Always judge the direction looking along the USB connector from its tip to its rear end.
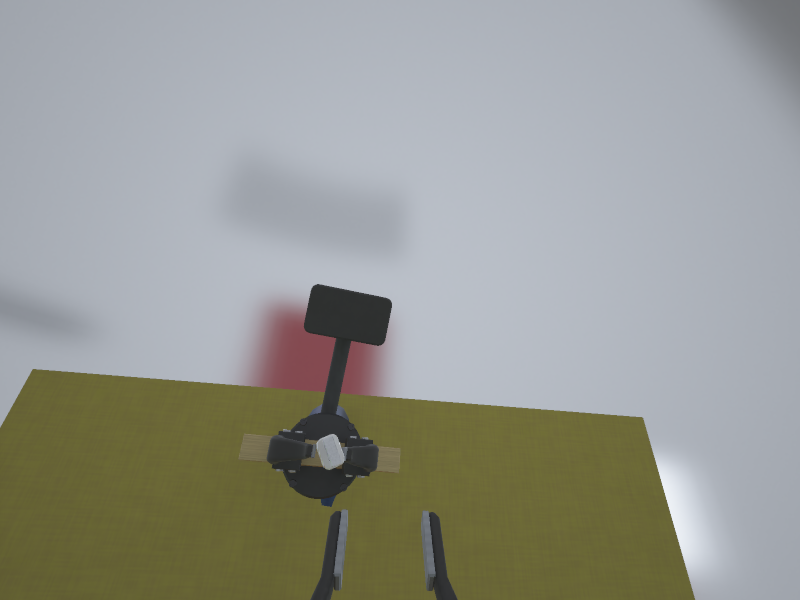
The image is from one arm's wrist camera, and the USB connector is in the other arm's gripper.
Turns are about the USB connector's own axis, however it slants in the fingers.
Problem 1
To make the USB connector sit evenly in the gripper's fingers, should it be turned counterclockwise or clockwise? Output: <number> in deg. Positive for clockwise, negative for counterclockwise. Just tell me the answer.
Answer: 28
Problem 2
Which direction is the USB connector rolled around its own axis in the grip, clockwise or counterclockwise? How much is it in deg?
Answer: 28° counterclockwise
